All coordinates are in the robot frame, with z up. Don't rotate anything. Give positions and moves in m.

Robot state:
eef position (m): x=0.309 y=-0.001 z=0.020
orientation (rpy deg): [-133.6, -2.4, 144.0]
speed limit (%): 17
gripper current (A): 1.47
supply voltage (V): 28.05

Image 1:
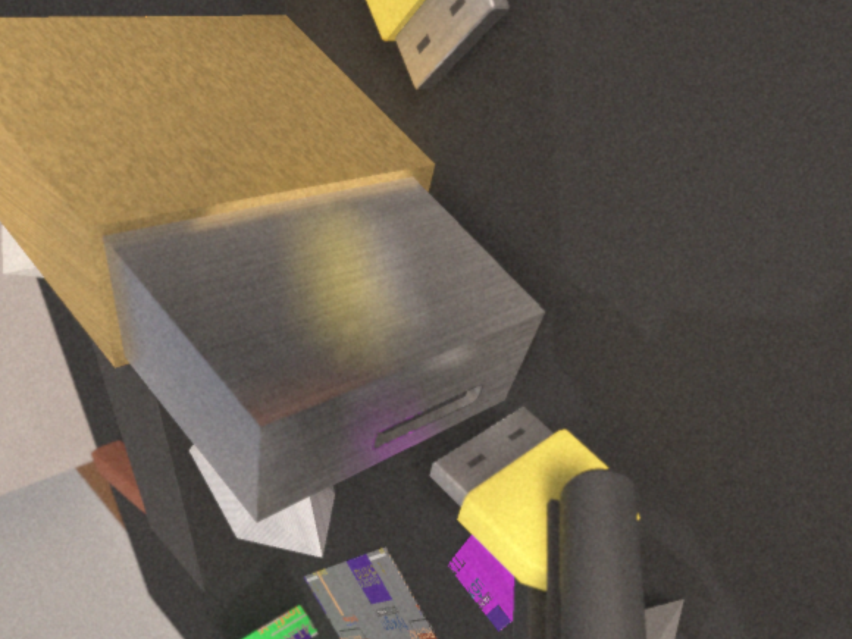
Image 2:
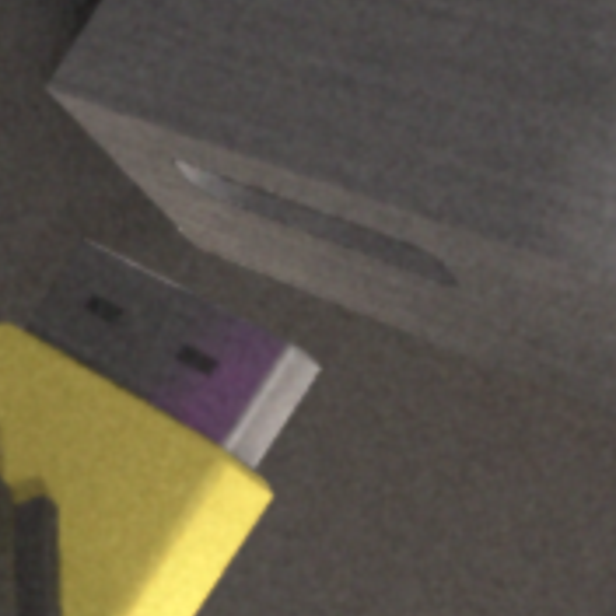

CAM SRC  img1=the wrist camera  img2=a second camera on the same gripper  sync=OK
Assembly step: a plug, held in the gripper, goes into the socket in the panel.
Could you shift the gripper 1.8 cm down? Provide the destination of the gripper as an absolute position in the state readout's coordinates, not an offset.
x=0.309 y=-0.001 z=0.002
